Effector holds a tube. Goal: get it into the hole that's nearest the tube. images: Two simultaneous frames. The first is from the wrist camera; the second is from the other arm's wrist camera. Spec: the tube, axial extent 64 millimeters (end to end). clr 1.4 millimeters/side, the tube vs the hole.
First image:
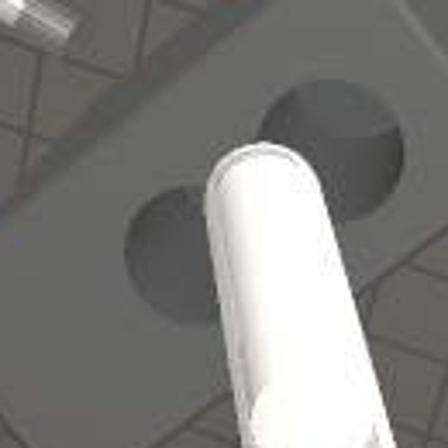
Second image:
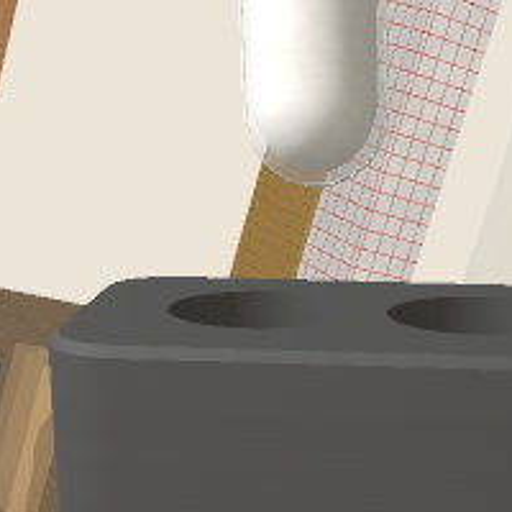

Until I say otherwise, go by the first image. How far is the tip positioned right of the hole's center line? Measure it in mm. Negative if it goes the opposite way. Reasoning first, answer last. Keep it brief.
Tip at (258, 180), hole at (330, 152)
Gap along the axis ≈ 7.4 mm
Pushed straight in, it lands at (269, 156)
Its miss has a component of 60.2 px left
Scale that way ≈ 13.65 px/mm
Offset = 60.2 / 13.65 = 4.4 mm
So: -4.4
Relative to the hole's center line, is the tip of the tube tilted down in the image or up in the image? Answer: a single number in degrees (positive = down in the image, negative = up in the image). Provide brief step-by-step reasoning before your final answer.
Tip at (258, 180)
30 mm back along its center line: (302, 377)
If it were straight, that would be at (199, 308)
The difference has a component of 70.5 px down in the image
At about 16.69 px/mm, that's 70.5 / 16.69 = 4.2 mm
Its tail end leans asin(4.2 / 30) = 8° that way, so its tip points up in the image
So: -8
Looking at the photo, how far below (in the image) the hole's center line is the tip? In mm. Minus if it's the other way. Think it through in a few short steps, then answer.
Tip at (258, 180), hole at (330, 152)
Gap along the axis ≈ 7.4 mm
Pushed straight in, it lands at (269, 156)
Its miss has a component of 5.7 px down in the image
Scale that way ≈ 13.44 px/mm
Offset = 5.7 / 13.44 = 0.4 mm
So: 0.4
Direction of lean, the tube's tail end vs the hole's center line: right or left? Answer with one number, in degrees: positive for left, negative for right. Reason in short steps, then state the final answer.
Tip at (258, 180)
30 mm back along its center line: (302, 377)
If it were straight, that would be at (199, 308)
The difference has a component of 101.2 px right
At about 17.46 px/mm, that's 101.2 / 17.46 = 5.8 mm
Its tail end leans asin(5.8 / 30) = 11° that way, so its tip points left
So: -11
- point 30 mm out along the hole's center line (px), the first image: (289, 266)
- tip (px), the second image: (319, 185)
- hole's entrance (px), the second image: (259, 308)
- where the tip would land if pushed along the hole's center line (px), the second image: (318, 319)
